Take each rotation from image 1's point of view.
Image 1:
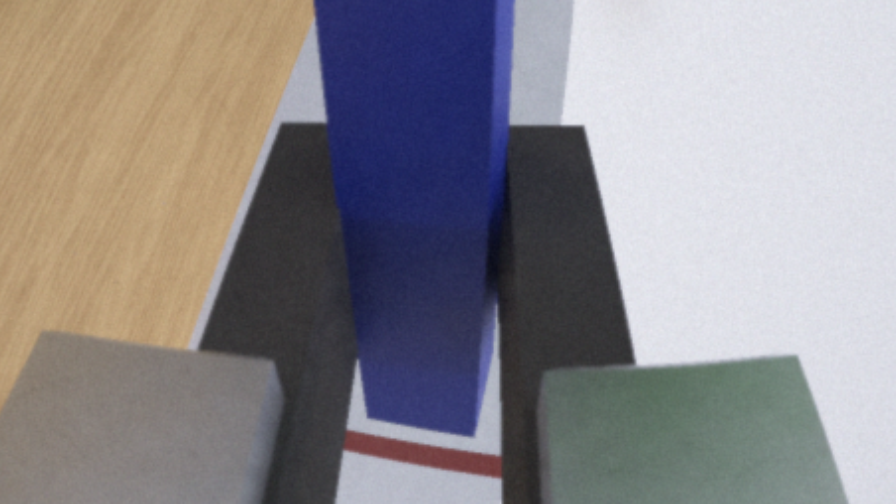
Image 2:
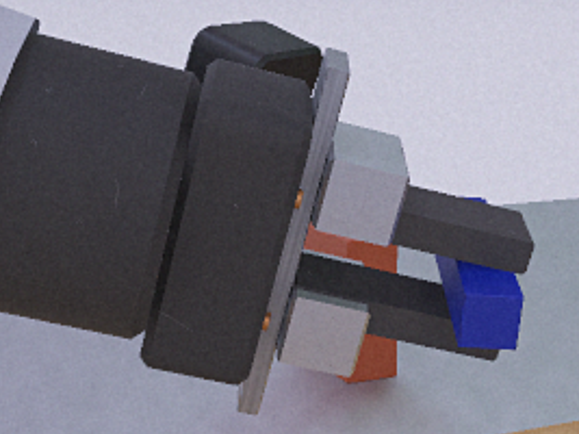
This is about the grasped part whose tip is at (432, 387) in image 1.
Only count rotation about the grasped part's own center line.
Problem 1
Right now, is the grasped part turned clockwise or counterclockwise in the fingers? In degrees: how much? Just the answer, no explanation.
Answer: 10° clockwise
